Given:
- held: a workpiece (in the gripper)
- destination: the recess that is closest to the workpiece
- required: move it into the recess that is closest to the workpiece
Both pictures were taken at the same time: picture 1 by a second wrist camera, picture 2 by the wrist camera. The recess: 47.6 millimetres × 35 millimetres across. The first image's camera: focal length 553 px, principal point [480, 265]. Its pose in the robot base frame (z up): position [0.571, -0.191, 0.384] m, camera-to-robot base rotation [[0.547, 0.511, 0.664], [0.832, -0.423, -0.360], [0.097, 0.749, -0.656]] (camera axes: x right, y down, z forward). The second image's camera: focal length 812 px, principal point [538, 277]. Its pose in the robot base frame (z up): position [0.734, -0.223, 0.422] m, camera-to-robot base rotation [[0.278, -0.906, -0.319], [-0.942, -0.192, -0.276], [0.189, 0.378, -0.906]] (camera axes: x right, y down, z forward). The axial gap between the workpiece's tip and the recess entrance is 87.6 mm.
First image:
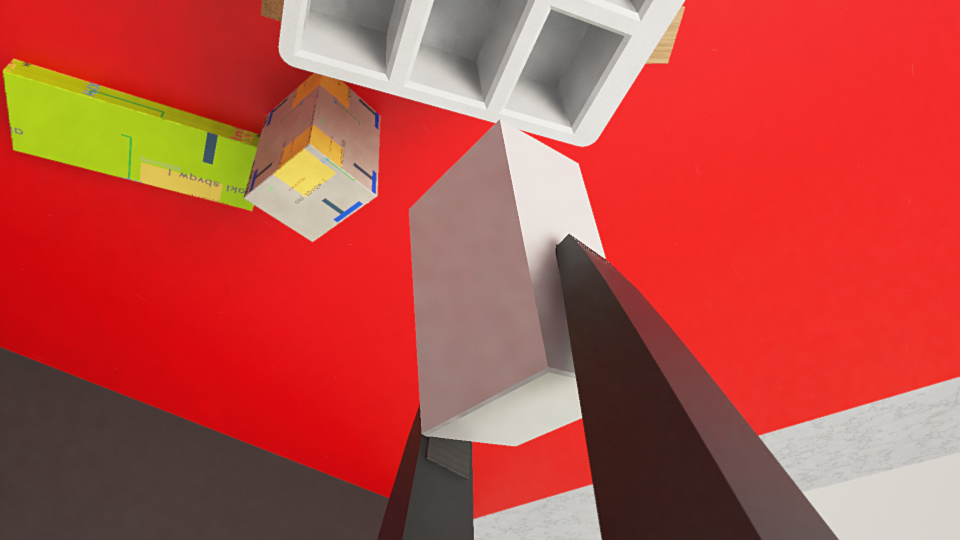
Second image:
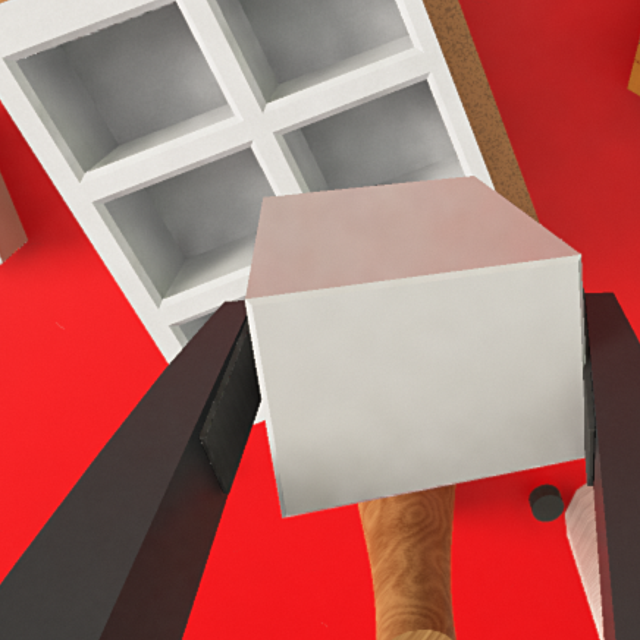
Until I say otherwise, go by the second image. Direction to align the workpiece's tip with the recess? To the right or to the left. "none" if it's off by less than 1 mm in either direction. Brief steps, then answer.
Tip at [380, 256], recess at [377, 159]
Gap along the axis ≈ 87.6 mm
Pushed straight in, it lands at [376, 158]
Its miss has a component of 1.1 px to the left
Scale that way ≈ 3.24 px/mm
Offset = 1.1 / 3.24 = 0.3 mm
Final answer: none

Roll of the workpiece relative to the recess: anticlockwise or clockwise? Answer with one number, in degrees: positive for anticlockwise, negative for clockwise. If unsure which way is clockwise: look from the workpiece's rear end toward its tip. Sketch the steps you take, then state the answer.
Across its tip, its midline runs from [278, 269] to [475, 244]
Matched to the recess, that would run from [287, 297] to [469, 217]
So it's rolled about 17° clockwise
Final answer: -17

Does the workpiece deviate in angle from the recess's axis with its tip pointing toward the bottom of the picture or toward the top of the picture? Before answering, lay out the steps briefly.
Tip at [380, 256]
50 mm back along its center line: [411, 333]
If it were straight, that would be at [384, 366]
The difference has a component of 29.3 px toward the top of the picture
At about 5.57 px/mm, that's 29.3 / 5.57 = 5.3 mm
Its rear end leans asin(5.3 / 50) = 6° that way, so its tip points toward the bottom of the picture
Final answer: down

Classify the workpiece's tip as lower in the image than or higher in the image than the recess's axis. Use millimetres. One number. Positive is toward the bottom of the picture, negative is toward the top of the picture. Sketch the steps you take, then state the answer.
Tip at [380, 256], recess at [377, 159]
Gap along the axis ≈ 87.6 mm
Pushed straight in, it lands at [376, 158]
Its miss has a component of 2.0 px toward the top of the picture
Scale that way ≈ 3.12 px/mm
Offset = 2.0 / 3.12 = 0.6 mm
Final answer: -0.6
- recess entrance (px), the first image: [465, 45]
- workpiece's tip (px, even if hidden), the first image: [491, 185]
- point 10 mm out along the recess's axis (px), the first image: [467, 57]
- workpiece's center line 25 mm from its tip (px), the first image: [502, 252]
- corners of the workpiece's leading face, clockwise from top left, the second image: [267, 199], [470, 178], [480, 307], [288, 335]
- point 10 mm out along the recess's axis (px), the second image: [378, 168]
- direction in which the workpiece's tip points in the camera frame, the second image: [-0.28, -0.27, 0.92]
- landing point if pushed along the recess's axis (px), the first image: [467, 45]

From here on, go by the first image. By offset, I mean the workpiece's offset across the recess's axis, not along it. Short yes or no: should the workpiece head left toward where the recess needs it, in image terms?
Yes

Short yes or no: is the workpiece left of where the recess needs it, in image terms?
No
